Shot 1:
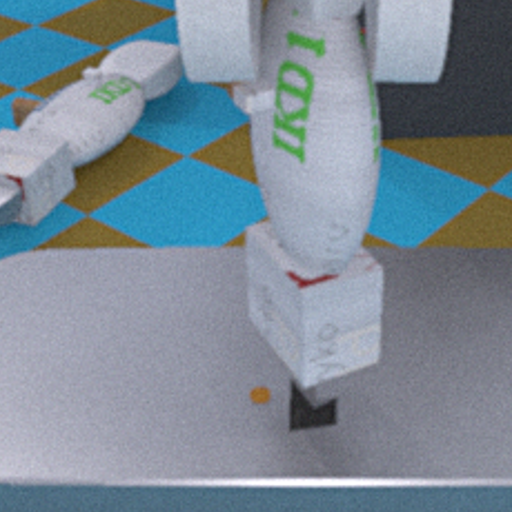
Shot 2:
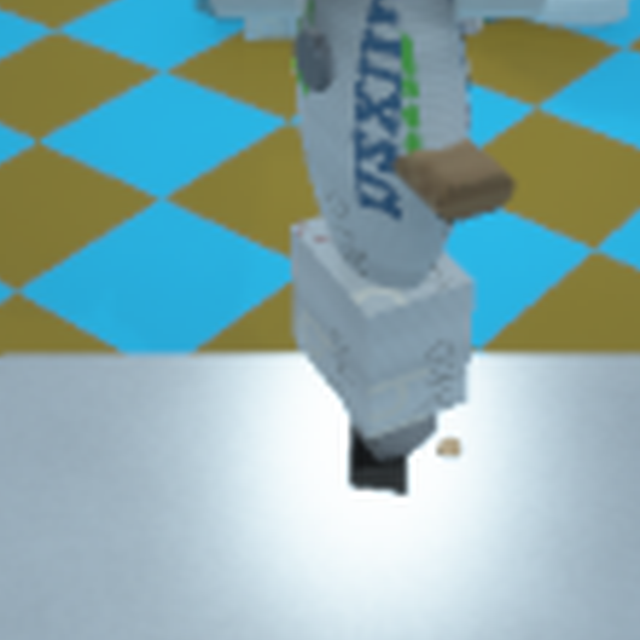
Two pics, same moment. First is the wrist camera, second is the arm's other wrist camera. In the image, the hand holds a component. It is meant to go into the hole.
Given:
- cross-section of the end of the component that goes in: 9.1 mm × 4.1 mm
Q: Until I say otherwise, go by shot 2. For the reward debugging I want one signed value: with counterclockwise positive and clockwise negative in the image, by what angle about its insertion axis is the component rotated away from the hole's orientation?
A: 28°
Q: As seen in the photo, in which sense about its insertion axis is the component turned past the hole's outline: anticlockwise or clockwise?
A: anticlockwise
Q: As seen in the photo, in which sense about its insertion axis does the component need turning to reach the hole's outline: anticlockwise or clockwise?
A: clockwise
